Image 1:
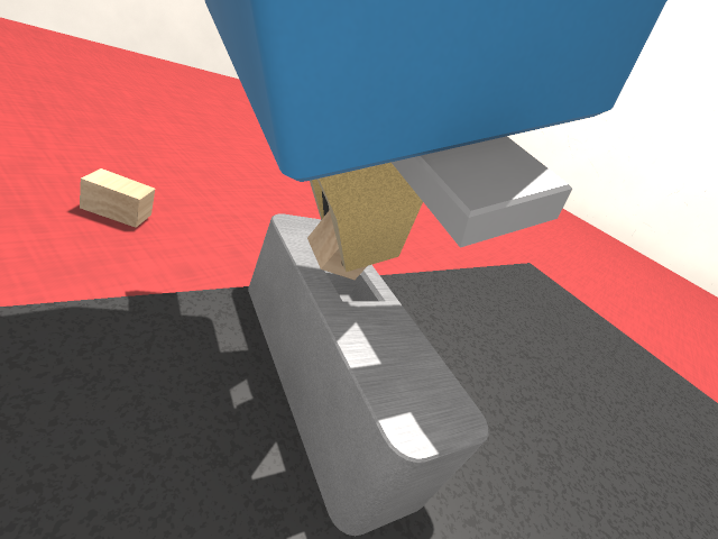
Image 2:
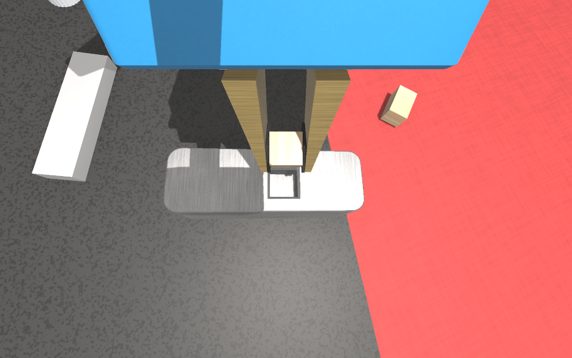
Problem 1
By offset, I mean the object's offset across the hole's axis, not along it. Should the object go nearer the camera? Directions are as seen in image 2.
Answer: Yes
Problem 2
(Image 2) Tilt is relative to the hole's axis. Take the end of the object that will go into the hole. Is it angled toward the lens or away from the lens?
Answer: Away from the lens
